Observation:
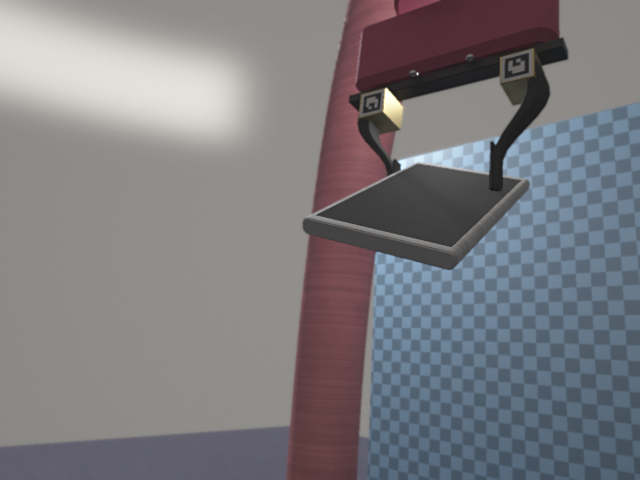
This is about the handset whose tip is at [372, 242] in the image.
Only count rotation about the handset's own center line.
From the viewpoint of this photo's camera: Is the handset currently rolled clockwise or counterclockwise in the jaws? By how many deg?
18° clockwise
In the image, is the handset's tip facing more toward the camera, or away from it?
Toward
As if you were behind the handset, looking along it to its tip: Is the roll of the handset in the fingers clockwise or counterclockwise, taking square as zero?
Counterclockwise
